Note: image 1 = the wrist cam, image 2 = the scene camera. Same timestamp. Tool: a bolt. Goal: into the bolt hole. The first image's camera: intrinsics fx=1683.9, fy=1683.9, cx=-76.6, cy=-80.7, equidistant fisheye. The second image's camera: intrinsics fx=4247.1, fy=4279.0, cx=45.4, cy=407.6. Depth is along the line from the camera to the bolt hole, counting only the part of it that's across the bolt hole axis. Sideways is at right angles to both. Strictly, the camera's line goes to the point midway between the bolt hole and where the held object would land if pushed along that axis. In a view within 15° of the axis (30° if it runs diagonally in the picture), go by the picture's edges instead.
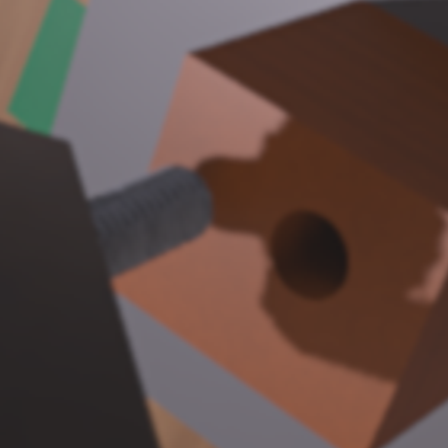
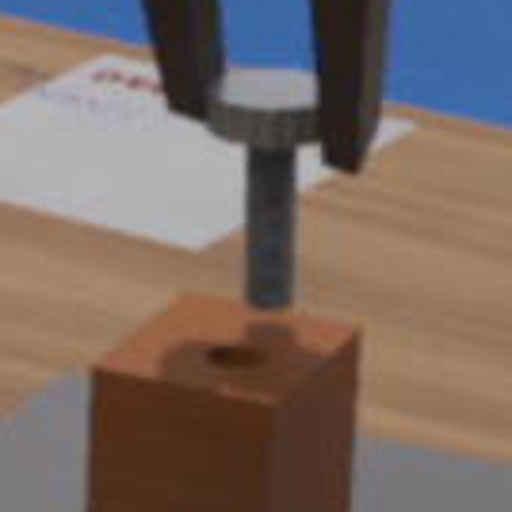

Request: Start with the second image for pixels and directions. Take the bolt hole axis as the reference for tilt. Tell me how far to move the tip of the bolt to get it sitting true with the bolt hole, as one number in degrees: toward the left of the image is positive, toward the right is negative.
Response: 2°

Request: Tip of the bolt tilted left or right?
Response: Right

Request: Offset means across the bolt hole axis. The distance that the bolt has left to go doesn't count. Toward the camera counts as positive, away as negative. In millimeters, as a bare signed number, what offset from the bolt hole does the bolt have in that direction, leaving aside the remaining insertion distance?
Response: -9.4

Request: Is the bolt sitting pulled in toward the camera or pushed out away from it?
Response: Pushed out away from the camera, 9.4 mm.
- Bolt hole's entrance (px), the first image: (309, 255)
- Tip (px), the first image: (183, 201)
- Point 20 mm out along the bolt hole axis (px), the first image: (137, 342)
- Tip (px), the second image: (268, 303)
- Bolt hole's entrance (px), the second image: (235, 356)
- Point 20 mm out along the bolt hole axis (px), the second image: (243, 182)
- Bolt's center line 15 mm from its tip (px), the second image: (270, 174)
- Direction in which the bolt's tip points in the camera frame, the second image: [0.00, 0.93, 0.38]
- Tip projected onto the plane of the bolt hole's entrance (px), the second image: (267, 326)
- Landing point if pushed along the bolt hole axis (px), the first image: (204, 192)
